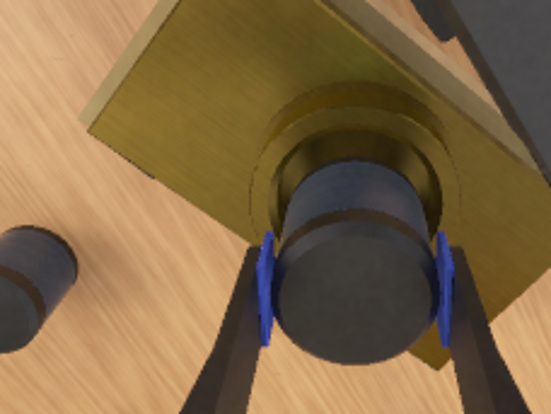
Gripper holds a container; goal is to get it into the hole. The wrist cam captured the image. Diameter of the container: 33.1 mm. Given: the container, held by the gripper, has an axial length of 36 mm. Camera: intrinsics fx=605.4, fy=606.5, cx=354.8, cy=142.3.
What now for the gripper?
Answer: It's lined up and straight, so guide it straight in.
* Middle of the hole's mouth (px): [355, 206]
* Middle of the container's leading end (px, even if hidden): [355, 215]
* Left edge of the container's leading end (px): [296, 215]
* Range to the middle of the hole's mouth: 15.4 cm
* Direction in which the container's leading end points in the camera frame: [0.00, -0.35, 0.94]
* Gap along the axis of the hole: 5 mm
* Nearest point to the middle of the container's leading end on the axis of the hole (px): [355, 215]
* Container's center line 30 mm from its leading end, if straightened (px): [355, 285]
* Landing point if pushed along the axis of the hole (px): [355, 206]
